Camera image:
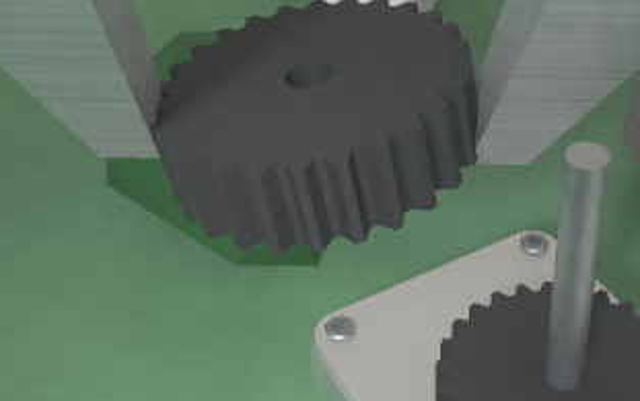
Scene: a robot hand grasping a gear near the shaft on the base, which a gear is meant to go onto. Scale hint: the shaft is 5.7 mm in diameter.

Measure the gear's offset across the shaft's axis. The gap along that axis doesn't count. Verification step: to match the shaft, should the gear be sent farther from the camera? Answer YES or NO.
YES
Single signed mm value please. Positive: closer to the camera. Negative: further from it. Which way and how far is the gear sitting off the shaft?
7
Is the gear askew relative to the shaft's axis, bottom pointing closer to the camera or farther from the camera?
Closer
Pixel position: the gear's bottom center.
(326, 148)
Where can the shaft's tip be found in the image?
(587, 155)
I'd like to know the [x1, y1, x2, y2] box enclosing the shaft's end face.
[565, 141, 610, 169]
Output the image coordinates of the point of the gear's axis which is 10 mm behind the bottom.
(310, 80)
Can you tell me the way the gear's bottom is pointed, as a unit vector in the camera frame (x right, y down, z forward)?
[0.17, 0.84, 0.51]
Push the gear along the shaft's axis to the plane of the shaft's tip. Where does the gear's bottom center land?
(328, 180)
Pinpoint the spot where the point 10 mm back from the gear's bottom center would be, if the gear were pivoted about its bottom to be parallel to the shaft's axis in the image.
(322, 82)
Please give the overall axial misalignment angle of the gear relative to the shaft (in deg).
9°
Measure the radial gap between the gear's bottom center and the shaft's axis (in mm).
33 mm
